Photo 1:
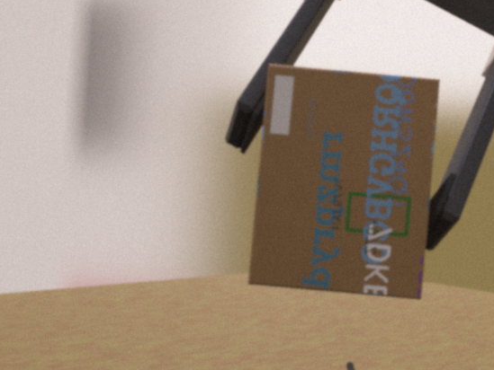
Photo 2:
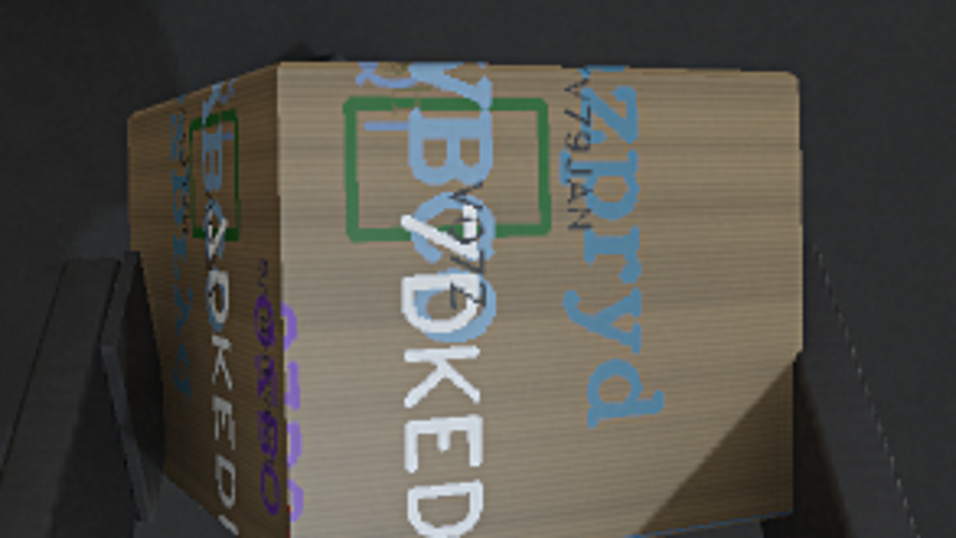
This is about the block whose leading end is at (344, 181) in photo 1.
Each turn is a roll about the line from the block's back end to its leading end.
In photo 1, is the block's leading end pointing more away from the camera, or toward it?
Toward
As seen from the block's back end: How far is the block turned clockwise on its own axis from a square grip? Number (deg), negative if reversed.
23
